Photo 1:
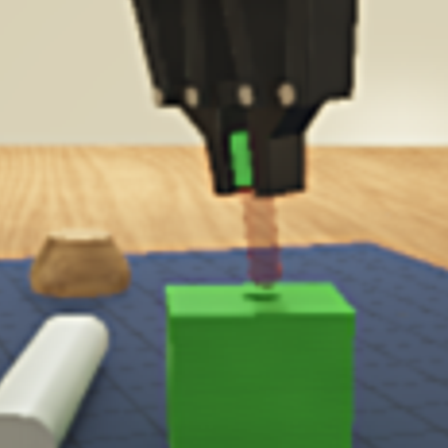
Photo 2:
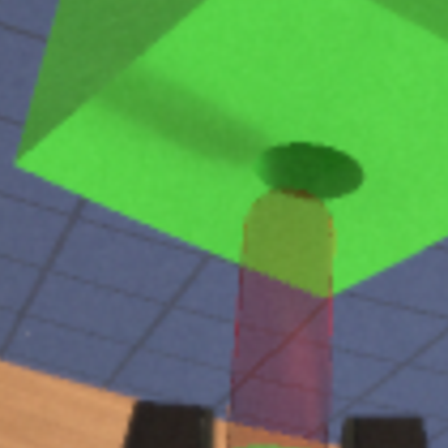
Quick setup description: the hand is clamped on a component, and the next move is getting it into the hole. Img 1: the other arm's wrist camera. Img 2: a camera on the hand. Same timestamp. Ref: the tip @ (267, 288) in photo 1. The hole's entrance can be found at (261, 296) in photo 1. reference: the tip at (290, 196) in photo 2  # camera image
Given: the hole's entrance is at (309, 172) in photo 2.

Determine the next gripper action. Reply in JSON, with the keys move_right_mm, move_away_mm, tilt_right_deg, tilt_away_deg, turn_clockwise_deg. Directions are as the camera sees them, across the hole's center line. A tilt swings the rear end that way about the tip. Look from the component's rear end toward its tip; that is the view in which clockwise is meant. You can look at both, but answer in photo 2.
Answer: {"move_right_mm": 1.4, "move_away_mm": -0.7, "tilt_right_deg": -3, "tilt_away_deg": 6, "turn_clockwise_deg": 0}

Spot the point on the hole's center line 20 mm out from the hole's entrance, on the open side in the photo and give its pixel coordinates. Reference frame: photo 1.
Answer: (262, 220)

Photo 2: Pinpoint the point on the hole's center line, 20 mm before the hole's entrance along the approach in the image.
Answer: (286, 371)

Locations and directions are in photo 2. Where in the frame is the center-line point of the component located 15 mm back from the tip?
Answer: (283, 338)

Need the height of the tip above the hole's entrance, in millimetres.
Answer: 2

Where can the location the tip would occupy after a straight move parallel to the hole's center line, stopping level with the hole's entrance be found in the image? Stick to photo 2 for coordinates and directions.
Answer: (293, 174)

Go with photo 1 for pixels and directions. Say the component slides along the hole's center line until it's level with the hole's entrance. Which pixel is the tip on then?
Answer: (267, 297)
